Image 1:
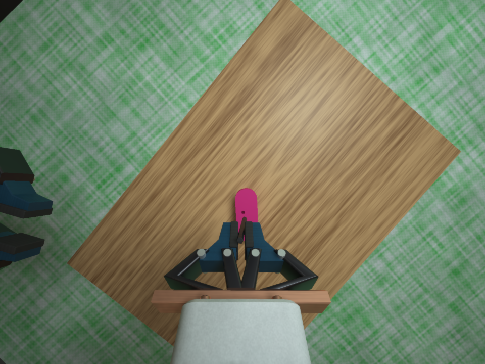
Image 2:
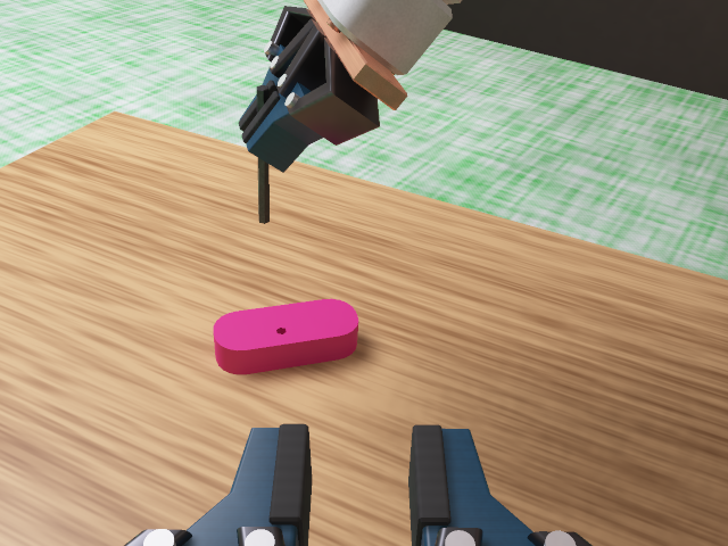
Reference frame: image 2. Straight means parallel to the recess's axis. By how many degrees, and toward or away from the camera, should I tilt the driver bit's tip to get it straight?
4 degrees, toward the camera.

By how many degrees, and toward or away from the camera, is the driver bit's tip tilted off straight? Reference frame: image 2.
4 degrees, away from the camera.

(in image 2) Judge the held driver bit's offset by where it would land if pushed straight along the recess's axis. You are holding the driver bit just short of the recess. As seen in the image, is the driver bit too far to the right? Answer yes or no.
No

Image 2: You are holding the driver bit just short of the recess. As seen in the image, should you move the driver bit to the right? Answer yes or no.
Yes

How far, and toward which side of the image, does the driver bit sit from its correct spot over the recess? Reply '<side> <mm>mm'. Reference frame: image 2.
left 5.8mm
